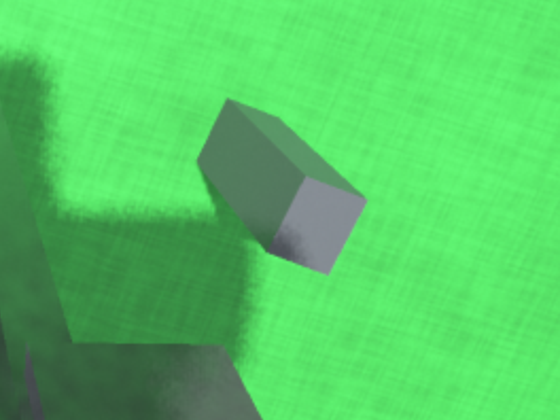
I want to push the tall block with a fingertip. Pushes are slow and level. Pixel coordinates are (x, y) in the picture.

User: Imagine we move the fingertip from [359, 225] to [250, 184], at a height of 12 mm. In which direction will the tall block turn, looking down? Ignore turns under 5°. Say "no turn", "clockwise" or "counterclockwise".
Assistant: clockwise
